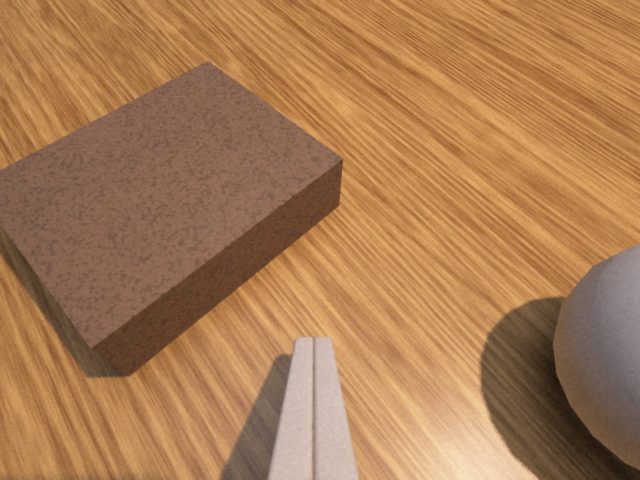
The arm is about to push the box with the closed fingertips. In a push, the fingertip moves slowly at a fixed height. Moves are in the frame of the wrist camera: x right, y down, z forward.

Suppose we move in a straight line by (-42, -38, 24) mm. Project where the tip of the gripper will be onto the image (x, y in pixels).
(192, 217)

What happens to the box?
It slides along with almost no turn.
